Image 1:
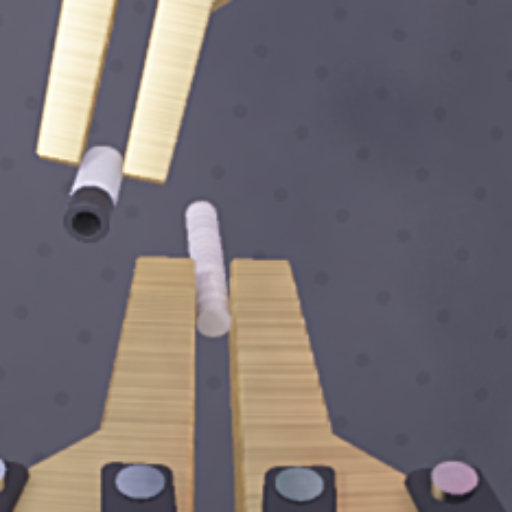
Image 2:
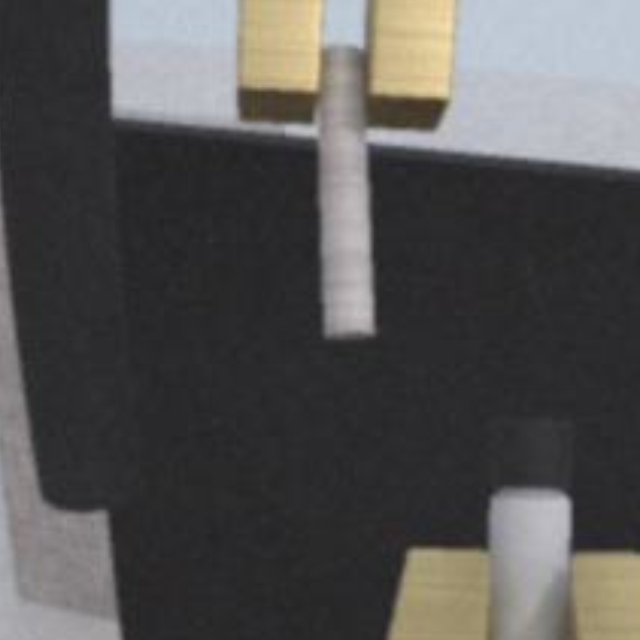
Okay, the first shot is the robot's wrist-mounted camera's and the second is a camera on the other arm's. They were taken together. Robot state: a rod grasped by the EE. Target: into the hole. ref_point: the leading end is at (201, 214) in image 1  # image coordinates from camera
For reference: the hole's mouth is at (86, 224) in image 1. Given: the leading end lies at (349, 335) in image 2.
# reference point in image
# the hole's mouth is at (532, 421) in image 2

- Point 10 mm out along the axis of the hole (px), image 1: (77, 254)
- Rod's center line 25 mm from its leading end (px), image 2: (341, 87)
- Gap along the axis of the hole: 7 mm
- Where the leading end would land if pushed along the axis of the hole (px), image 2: (346, 405)
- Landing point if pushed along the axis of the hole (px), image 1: (202, 194)

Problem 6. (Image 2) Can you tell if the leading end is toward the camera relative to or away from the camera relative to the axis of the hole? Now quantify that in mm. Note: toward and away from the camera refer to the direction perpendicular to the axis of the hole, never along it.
Toward, 9 mm

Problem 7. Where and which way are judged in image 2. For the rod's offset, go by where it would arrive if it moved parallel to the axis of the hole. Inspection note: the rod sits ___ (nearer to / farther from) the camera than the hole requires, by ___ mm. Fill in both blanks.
Nearer to, 9 mm

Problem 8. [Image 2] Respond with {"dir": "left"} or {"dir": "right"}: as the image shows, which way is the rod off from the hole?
{"dir": "left"}

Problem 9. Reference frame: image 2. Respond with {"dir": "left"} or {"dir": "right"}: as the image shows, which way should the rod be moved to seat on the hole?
{"dir": "right"}

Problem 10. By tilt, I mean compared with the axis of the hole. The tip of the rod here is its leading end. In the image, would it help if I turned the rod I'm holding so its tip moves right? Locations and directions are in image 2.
No
